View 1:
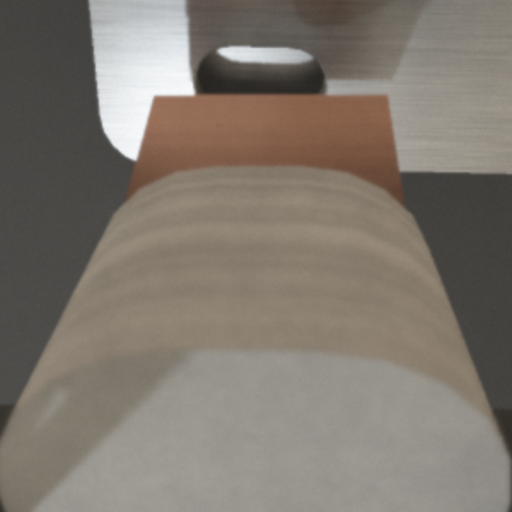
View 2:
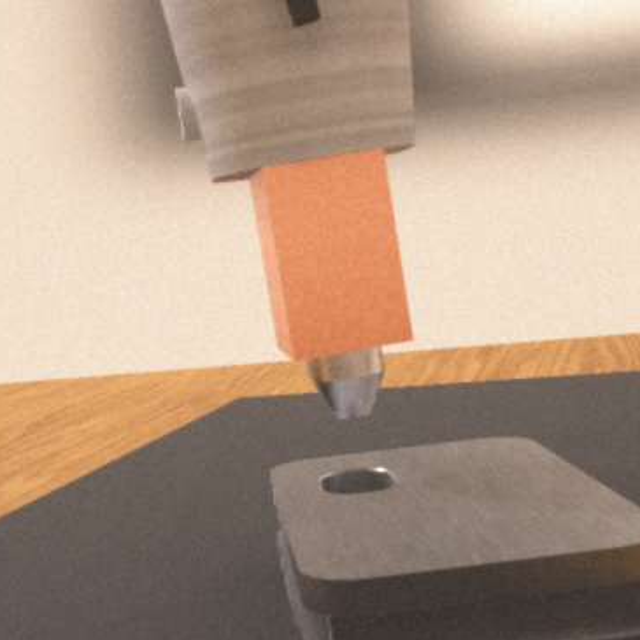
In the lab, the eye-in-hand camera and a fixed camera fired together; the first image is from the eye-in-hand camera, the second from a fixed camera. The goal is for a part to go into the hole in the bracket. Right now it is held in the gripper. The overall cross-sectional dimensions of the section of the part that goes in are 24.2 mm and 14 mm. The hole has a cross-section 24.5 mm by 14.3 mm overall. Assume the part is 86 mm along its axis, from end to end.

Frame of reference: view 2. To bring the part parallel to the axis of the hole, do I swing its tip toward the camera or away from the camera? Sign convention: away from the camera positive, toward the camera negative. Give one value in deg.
0
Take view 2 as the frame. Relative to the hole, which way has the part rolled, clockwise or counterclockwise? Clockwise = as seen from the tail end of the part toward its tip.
Counterclockwise
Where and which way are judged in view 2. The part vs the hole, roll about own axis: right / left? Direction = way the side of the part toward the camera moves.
Right
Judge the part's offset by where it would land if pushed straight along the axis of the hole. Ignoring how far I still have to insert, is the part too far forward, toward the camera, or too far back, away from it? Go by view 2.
It's too far forward.
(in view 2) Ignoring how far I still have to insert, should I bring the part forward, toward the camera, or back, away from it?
I should bring it back.
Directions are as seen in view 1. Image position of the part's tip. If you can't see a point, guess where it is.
(272, 117)
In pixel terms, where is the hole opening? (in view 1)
(260, 86)
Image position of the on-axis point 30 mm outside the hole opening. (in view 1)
(256, 159)
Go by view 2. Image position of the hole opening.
(358, 480)
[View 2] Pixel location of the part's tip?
(352, 414)
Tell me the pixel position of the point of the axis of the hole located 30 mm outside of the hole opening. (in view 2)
(343, 333)
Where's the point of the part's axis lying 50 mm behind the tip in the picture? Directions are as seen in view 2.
(311, 161)
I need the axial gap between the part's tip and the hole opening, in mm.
14.0 mm
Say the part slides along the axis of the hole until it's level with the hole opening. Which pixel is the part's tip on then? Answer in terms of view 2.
(359, 482)
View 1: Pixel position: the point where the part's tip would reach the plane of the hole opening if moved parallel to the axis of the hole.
(273, 86)
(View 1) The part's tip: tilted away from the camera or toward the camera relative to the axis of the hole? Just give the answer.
Toward
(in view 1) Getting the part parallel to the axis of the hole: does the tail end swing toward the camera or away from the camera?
Toward
